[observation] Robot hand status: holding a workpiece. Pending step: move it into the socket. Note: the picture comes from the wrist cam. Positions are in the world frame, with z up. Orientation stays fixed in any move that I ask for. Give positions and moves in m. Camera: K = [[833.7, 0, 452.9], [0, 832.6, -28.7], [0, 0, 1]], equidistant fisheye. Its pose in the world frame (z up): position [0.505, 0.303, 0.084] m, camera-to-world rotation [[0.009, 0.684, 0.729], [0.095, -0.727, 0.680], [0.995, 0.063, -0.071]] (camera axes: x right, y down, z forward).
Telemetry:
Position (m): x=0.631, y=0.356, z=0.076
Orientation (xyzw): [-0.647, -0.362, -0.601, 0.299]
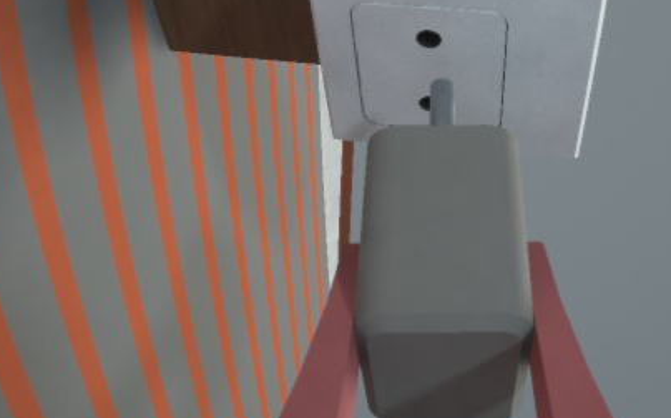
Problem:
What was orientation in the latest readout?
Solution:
[-0.647, -0.362, -0.601, 0.299]
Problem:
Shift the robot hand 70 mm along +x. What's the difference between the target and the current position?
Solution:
x=0.070, y=0.000, z=0.000
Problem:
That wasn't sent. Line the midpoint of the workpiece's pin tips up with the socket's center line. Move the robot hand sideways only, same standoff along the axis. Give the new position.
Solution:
x=0.628, y=0.356, z=0.073
